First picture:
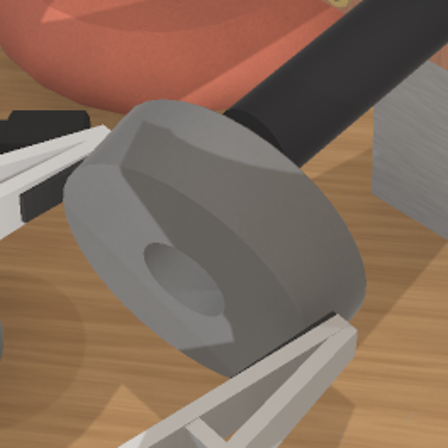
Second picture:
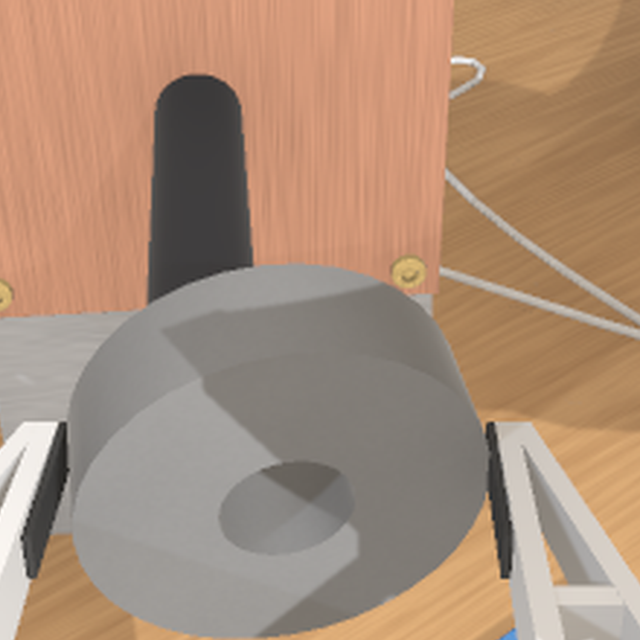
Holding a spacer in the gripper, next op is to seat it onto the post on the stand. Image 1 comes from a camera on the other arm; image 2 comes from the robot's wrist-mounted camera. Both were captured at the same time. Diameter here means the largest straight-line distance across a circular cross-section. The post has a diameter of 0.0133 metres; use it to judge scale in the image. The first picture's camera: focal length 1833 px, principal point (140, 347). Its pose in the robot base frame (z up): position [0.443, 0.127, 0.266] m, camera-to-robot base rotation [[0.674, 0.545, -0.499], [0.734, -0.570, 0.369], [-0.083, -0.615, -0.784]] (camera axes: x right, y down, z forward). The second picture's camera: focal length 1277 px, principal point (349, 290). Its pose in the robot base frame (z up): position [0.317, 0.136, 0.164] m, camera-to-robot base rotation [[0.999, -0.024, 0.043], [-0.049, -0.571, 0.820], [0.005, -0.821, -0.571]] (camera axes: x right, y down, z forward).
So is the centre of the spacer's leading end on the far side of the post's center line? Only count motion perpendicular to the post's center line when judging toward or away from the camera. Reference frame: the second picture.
yes
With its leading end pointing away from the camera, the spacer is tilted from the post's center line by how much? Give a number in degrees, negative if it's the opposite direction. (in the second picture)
-5.1
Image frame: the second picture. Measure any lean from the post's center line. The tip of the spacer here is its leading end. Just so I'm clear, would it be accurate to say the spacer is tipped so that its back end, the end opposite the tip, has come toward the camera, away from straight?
No
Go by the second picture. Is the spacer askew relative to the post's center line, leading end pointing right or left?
left
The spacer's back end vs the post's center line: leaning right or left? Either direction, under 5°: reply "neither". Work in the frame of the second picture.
right
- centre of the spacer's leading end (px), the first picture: (240, 214)
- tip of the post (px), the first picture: (253, 147)
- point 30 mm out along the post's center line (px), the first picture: (106, 268)
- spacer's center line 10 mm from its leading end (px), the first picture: (198, 263)
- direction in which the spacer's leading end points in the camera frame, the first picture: [0.61, -0.70, 0.37]
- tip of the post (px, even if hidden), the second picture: (202, 356)
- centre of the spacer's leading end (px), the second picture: (266, 416)
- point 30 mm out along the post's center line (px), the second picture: (205, 548)
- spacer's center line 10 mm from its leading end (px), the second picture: (282, 484)
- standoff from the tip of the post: 10 mm
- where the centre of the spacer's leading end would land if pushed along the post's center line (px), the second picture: (262, 359)
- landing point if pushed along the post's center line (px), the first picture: (288, 174)
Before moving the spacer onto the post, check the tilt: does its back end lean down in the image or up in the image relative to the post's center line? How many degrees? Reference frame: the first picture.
7.9° down
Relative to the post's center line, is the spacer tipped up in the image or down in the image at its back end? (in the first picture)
down
